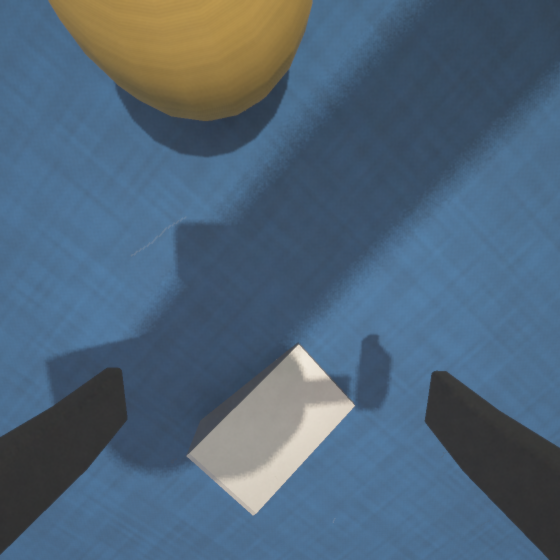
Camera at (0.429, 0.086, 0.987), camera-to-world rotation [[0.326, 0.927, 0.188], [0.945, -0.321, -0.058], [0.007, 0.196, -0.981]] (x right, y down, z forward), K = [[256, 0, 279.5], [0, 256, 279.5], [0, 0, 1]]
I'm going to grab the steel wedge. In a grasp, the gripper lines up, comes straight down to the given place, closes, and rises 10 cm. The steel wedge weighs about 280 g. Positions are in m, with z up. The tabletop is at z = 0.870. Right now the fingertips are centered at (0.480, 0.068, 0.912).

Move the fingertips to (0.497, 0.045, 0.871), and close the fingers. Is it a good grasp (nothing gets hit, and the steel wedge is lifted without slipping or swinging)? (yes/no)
no

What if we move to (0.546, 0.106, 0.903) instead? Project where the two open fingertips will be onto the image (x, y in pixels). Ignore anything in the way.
(296, 491) and (543, 493)

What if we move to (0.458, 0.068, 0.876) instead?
(150, 303) and (372, 305)
